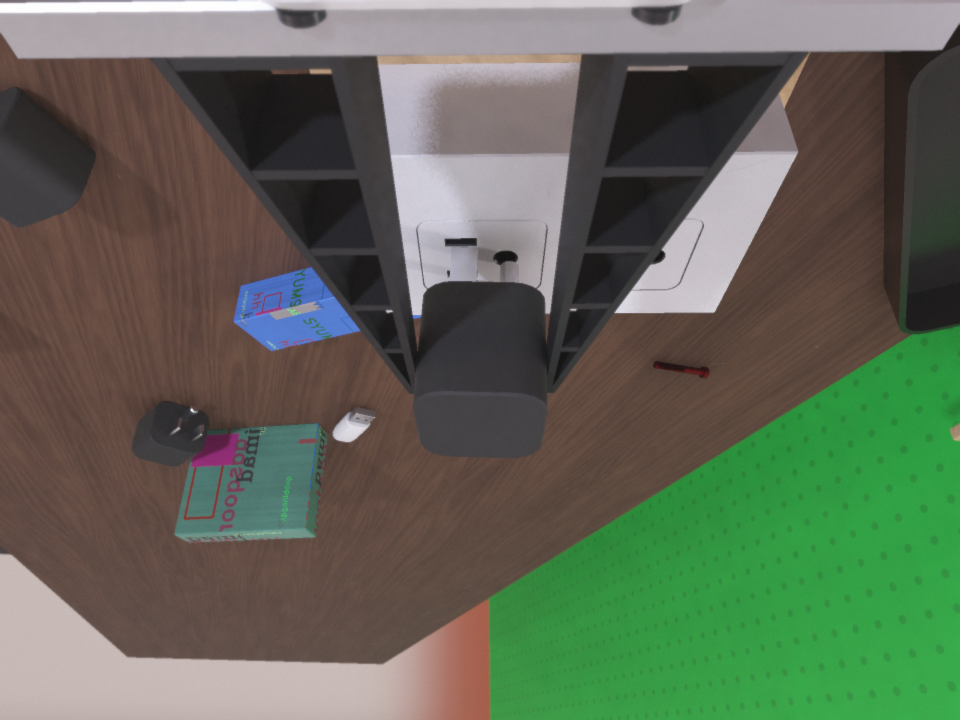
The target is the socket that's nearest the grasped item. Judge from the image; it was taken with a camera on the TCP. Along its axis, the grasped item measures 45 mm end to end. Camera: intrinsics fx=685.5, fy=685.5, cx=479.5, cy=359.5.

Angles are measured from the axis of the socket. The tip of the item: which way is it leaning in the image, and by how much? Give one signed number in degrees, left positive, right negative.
-2°
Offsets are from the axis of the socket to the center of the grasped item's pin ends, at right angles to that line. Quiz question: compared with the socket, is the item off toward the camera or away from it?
Away from it
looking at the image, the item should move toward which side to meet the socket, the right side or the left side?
the left side
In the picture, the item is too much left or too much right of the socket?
Too much right
